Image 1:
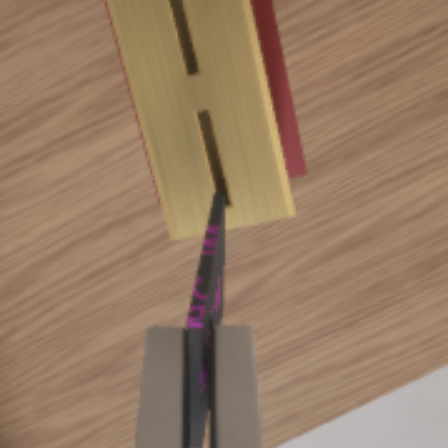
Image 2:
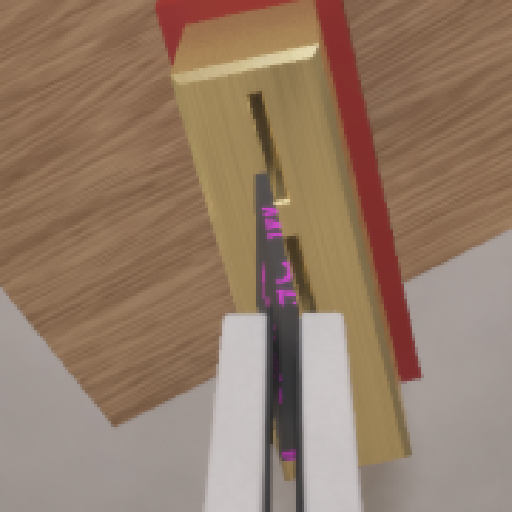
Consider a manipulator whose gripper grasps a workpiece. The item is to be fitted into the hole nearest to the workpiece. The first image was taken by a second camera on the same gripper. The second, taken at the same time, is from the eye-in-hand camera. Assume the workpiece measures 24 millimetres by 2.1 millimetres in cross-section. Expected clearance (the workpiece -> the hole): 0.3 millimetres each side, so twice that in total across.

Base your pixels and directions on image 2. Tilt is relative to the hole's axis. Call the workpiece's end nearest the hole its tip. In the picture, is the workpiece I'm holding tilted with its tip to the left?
Yes
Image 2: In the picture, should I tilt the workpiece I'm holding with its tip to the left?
No
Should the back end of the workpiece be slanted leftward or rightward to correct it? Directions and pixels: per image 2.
It should be slanted leftward.
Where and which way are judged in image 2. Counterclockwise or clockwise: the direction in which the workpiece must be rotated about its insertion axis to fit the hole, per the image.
counterclockwise
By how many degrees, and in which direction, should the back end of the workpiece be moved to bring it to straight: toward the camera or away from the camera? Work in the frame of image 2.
1.9°, away from the camera
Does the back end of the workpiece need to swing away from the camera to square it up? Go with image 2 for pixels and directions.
Yes
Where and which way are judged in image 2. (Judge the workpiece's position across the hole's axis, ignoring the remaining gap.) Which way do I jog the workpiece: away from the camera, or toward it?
away
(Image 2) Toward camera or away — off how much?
1.6 mm toward the camera.
